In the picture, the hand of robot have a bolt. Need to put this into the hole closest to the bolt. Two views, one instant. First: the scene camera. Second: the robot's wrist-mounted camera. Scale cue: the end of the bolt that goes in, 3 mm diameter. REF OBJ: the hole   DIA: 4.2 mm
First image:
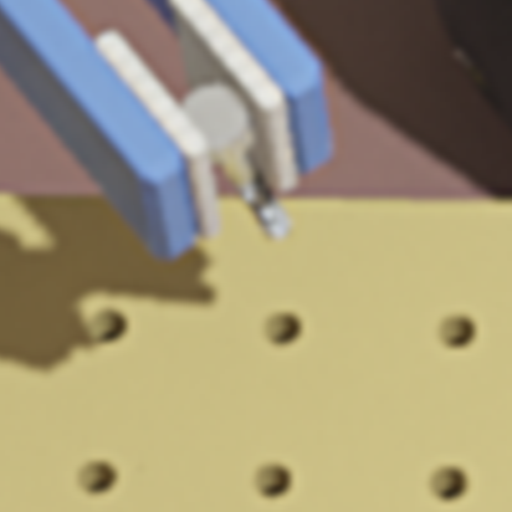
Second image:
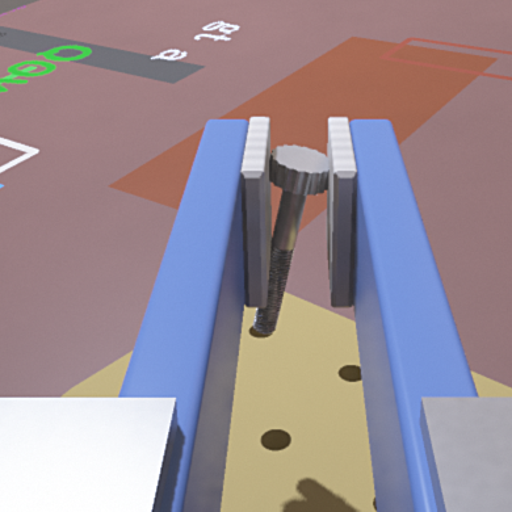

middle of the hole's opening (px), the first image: (282, 328)
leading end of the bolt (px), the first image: (276, 226)
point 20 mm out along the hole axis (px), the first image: (264, 222)
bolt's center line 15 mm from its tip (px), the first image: (235, 158)
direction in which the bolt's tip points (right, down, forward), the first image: [0.17, 0.26, 0.95]
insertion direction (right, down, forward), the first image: [0.00, 0.37, 0.93]
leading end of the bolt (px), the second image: (264, 327)
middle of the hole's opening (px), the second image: (275, 439)
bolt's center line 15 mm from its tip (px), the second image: (287, 224)
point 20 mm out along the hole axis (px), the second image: (274, 315)
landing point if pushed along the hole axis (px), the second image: (266, 439)
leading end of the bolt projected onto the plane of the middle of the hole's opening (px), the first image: (293, 322)
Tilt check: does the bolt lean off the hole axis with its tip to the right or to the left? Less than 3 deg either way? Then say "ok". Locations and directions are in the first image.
right
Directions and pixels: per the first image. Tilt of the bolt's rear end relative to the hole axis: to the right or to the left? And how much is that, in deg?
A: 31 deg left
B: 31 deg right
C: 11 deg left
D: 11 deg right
C
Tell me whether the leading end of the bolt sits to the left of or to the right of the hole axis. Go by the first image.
right
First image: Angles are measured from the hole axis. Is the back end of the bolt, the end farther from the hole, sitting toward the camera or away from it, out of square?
Toward the camera
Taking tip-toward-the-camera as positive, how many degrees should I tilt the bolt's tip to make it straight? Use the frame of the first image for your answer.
4 degrees
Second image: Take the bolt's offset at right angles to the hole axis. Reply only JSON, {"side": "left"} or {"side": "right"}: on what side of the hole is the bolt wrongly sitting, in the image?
{"side": "left"}
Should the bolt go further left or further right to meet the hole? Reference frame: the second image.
right
